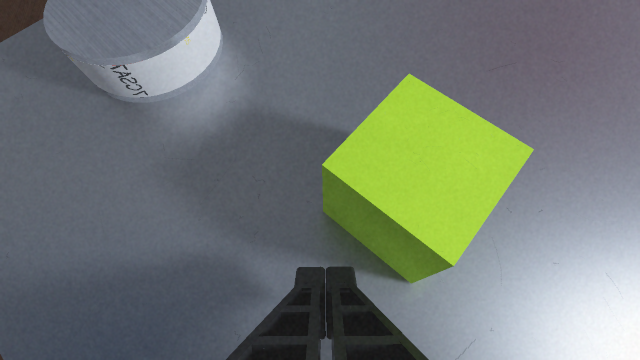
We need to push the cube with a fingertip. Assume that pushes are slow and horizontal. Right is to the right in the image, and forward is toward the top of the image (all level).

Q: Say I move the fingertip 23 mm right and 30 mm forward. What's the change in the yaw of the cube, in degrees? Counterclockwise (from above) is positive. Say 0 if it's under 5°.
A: 0

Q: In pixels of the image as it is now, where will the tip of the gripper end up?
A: (382, 211)

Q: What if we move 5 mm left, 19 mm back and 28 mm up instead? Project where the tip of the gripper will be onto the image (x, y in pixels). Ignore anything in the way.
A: (308, 356)

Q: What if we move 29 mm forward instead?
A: (325, 213)

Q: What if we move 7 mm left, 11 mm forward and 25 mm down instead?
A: (309, 268)

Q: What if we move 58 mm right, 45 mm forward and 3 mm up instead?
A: (464, 174)

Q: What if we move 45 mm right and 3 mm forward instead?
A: (447, 279)

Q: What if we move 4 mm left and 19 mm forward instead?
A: (313, 237)
